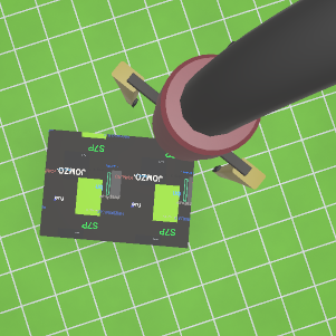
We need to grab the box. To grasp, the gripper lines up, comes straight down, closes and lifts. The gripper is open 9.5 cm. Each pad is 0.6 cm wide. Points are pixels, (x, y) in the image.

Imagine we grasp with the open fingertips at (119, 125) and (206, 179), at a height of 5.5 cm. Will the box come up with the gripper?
No
